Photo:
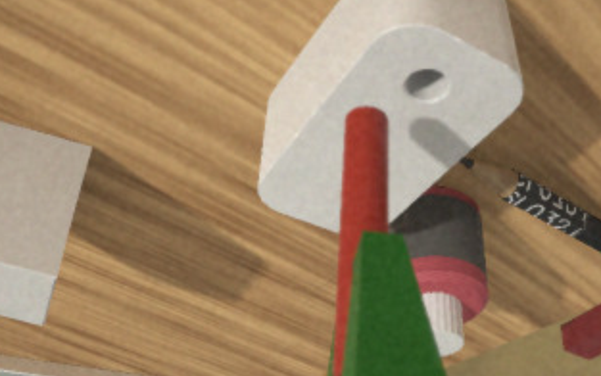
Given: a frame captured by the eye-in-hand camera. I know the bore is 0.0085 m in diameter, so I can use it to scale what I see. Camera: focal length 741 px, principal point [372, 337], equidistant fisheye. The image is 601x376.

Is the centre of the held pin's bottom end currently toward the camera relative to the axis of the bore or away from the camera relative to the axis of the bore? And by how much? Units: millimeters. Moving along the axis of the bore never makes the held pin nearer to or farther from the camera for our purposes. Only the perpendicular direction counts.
Toward, 2.0 mm
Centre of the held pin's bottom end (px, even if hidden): [366, 119]
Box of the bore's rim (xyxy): [405, 71, 448, 101]
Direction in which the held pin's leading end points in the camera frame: [0.01, -0.88, 0.48]
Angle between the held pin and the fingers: 2 degrees
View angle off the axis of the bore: 43 degrees
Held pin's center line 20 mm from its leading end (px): [364, 200]
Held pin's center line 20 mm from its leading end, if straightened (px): [366, 201]
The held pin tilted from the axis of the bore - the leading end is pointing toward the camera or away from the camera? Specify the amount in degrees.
Away, 1 degree
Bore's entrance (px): [426, 86]
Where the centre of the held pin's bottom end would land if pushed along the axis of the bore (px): [366, 81]
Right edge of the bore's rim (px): [448, 86]
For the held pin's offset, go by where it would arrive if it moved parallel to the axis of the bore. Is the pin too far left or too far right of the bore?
left
